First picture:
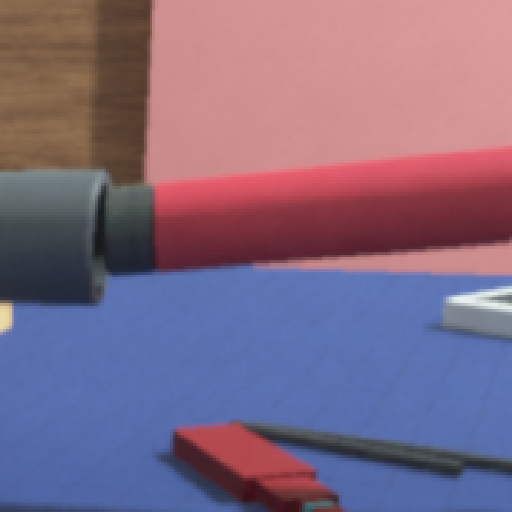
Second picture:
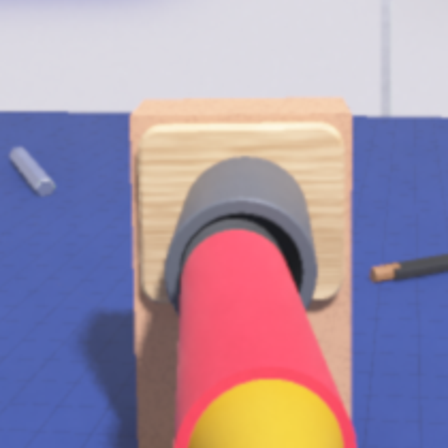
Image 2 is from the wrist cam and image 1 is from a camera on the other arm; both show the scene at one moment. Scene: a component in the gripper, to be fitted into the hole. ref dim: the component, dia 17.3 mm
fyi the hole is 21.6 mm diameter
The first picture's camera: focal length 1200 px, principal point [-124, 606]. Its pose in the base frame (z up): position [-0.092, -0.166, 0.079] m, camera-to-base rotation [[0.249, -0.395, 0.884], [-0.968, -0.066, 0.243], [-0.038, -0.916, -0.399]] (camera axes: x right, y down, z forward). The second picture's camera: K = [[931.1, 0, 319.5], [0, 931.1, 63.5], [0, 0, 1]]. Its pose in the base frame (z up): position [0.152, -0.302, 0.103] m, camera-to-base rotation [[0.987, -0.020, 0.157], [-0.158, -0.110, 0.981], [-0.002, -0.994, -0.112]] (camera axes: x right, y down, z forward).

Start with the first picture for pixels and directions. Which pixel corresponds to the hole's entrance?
[102, 239]
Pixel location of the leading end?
[106, 233]
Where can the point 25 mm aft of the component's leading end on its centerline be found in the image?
[236, 221]
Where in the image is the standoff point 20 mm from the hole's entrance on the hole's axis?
[203, 239]
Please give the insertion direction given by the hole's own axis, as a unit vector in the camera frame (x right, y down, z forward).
[-0.94, -0.11, 0.33]
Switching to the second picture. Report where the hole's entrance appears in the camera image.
[241, 273]
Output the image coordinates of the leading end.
[232, 268]
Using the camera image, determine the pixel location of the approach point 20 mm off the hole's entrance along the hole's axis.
[238, 317]
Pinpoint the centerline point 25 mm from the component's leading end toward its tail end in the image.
[239, 310]
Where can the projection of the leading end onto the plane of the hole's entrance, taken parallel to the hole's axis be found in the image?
[232, 266]
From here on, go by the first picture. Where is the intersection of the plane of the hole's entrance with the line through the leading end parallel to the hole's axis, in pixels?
[101, 233]
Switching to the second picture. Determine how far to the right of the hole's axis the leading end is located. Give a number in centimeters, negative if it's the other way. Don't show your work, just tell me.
-0.16
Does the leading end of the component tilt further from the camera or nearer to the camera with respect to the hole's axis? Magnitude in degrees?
5.3 degrees further
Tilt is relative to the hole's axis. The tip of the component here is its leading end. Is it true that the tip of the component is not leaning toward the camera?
Yes
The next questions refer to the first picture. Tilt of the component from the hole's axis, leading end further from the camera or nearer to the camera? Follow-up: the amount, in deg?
3.9 degrees nearer
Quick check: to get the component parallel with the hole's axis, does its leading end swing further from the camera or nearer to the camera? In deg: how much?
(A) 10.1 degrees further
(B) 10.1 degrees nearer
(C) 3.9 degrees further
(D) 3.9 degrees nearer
C
